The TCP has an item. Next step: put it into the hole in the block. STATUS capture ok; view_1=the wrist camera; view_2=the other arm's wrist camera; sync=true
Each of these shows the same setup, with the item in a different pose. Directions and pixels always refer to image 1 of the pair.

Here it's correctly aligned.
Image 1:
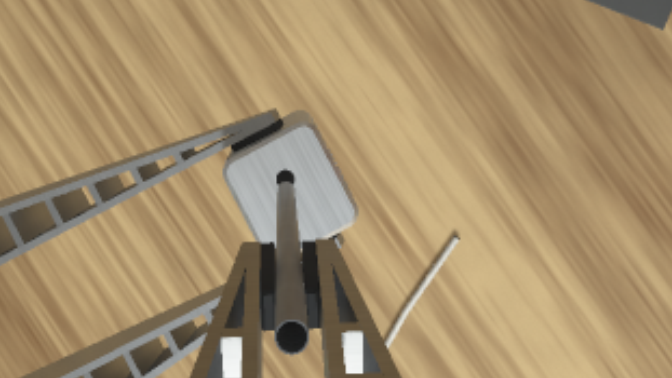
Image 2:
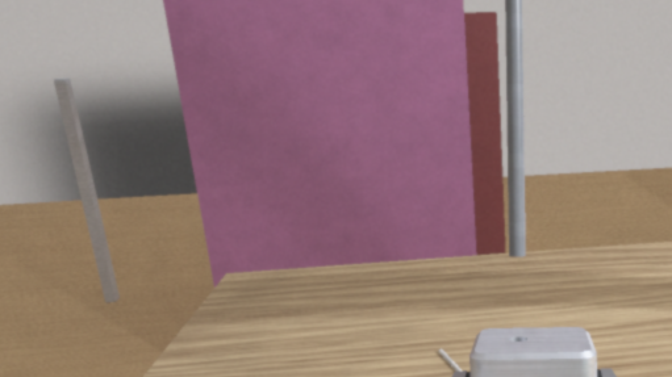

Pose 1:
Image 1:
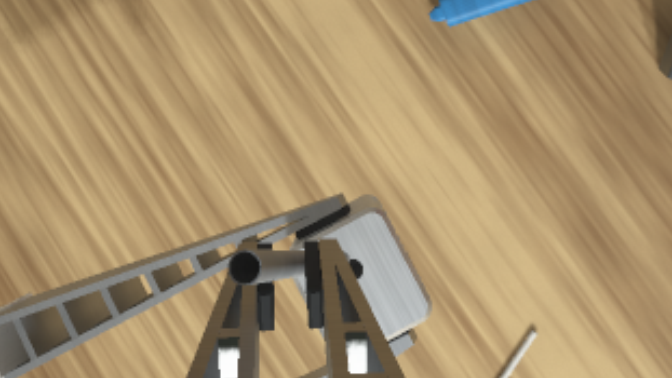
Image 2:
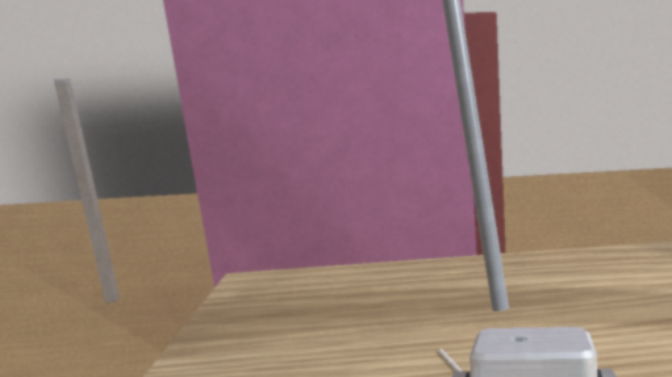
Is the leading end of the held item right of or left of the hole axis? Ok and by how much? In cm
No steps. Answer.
0.3 cm left

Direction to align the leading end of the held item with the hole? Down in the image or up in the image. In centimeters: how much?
0.3 cm down

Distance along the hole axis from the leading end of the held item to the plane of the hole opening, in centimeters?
0.8 cm
